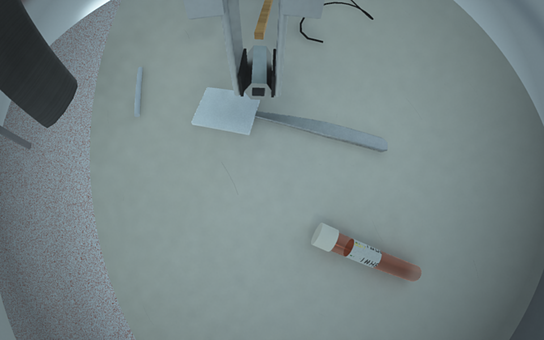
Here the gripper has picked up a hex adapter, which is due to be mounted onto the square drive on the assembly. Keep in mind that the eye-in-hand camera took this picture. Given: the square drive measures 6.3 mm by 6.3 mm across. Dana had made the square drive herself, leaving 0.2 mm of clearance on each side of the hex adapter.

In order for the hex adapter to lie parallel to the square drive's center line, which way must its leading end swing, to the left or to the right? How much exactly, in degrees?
right, 6°

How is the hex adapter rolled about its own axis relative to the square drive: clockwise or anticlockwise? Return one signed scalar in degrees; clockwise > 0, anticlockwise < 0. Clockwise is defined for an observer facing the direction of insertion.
+5

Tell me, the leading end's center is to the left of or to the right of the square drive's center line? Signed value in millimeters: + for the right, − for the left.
+3.1

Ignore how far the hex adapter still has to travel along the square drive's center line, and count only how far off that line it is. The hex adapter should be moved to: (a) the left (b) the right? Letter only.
a

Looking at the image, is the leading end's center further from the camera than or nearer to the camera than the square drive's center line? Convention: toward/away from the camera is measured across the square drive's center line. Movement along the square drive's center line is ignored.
nearer

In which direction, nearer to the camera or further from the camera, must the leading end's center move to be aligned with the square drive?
further
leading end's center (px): (259, 53)
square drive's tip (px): (258, 36)
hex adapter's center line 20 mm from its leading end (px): (258, 74)
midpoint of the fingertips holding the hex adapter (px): (258, 81)
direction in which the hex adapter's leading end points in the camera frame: [-0.02, -0.94, 0.33]
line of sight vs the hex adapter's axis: 38°
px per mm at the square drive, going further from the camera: 1.1
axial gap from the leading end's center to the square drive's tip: 22.4 mm
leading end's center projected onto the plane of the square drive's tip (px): (264, 33)
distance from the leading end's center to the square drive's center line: 4.4 mm
